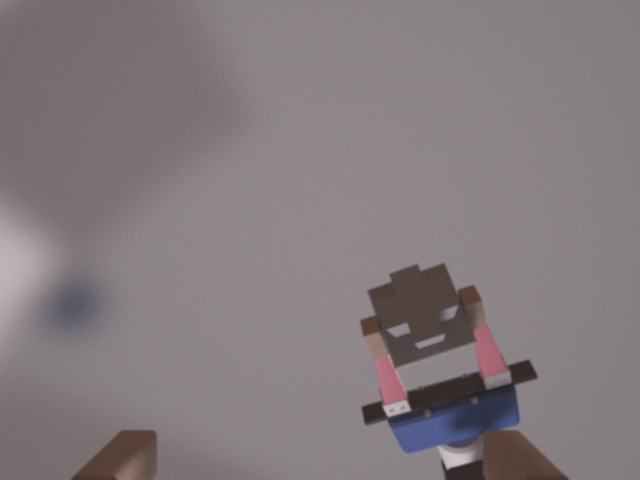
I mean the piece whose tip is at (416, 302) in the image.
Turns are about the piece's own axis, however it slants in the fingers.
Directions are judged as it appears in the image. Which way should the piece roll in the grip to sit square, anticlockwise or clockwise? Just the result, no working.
clockwise
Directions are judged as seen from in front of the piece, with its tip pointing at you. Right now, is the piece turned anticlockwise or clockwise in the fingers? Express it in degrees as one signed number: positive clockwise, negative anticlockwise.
-2.1
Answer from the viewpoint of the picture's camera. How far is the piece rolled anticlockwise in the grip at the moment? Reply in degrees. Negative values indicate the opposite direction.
+2.1
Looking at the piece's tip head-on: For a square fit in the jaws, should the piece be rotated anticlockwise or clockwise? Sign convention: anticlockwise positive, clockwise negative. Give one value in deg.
-2.1
